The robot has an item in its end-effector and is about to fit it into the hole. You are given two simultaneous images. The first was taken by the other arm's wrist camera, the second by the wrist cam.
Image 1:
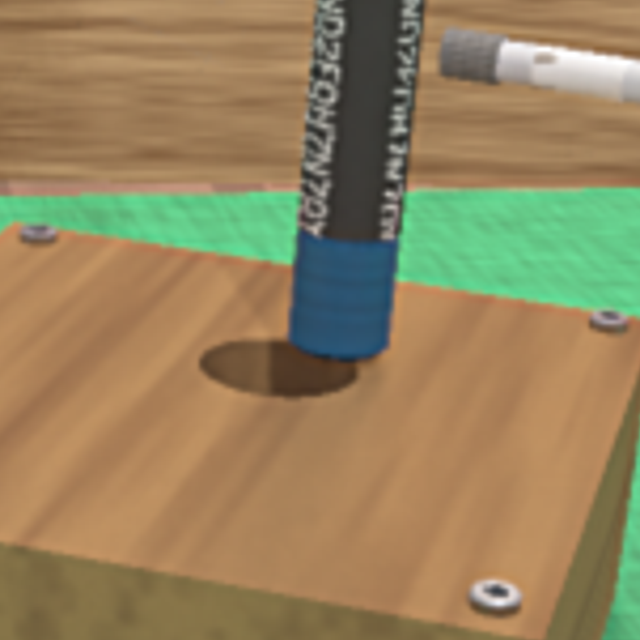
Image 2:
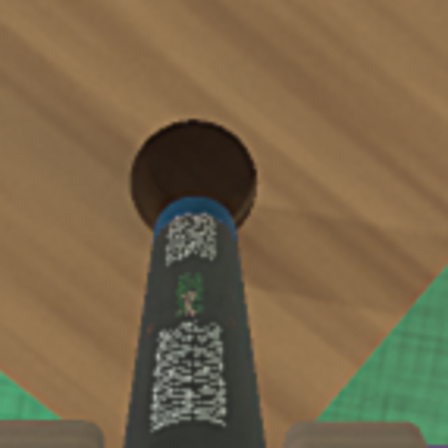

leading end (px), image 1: [337, 347]
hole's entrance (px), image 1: [278, 367]
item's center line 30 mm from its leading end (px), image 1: [361, 92]
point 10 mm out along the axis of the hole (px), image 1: [284, 285]
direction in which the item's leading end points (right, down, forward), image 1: [-0.07, 0.91, 0.41]
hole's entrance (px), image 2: [193, 183]
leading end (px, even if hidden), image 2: [195, 236]
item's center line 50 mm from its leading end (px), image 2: [195, 324]
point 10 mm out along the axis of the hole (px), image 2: [191, 193]
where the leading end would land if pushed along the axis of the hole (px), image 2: [195, 234]
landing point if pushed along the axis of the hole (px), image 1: [336, 360]
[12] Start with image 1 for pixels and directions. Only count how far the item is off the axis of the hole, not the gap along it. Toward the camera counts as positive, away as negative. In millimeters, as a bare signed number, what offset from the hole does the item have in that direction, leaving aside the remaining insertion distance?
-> -4
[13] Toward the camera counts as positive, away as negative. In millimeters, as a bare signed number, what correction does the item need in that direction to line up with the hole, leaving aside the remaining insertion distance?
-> 4
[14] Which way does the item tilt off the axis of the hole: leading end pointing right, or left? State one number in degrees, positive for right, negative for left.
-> -1
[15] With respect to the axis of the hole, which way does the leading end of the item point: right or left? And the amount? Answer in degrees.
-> left, 1°
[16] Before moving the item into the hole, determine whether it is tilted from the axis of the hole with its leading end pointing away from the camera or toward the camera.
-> toward
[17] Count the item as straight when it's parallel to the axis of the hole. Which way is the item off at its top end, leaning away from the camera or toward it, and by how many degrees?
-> Away from the camera, 2°
